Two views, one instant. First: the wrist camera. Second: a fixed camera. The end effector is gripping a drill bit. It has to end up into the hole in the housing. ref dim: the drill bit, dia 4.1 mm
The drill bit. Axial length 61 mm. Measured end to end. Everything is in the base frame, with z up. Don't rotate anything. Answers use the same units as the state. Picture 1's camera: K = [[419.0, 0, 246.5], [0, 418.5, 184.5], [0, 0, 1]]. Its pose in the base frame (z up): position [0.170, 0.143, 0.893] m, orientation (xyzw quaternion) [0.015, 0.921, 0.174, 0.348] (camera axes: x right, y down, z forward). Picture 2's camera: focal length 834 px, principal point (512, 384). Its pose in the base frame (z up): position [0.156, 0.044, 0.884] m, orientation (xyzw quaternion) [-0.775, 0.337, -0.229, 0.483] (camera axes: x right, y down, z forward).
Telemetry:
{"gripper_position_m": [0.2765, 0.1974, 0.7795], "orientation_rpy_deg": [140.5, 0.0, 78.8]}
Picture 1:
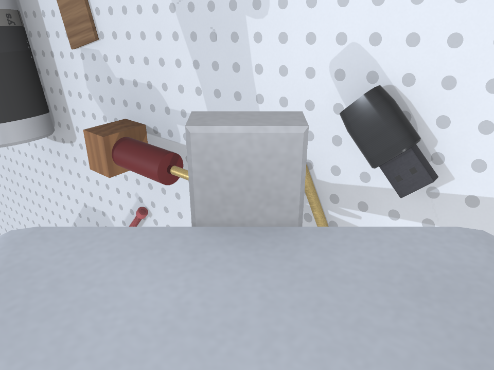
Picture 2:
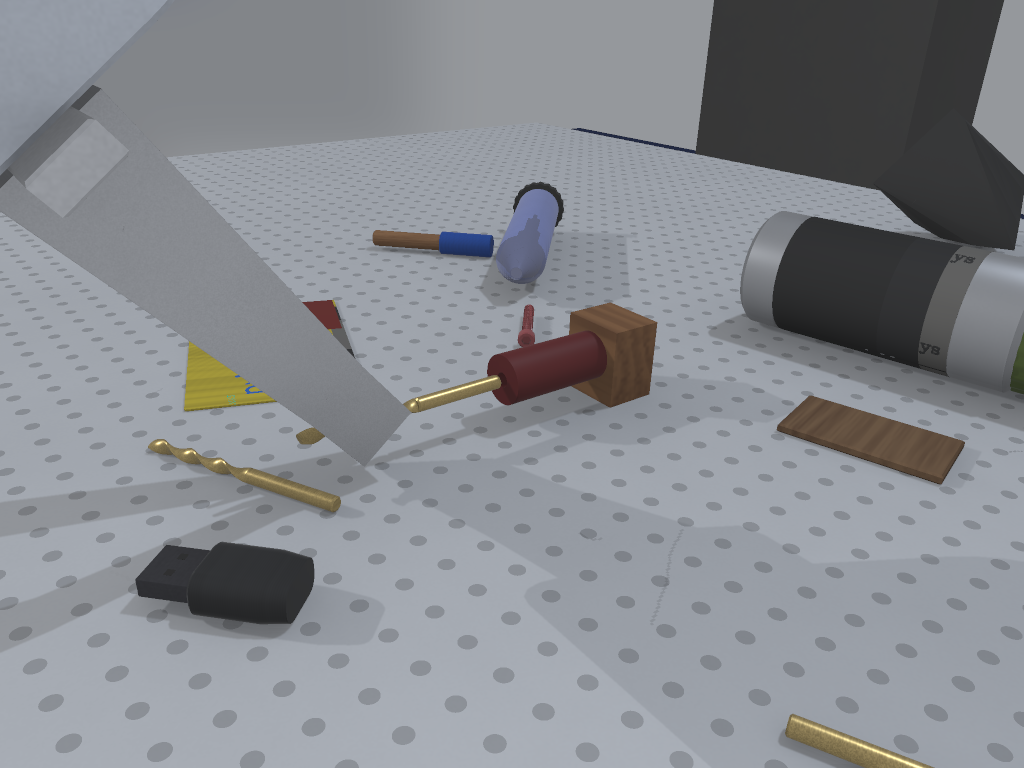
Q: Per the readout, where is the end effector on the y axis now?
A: 0.1974
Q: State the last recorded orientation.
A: [140.5, 0.0, 78.8]
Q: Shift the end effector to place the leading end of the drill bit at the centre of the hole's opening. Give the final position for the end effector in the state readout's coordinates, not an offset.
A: [0.2781, 0.1971, 0.7795]
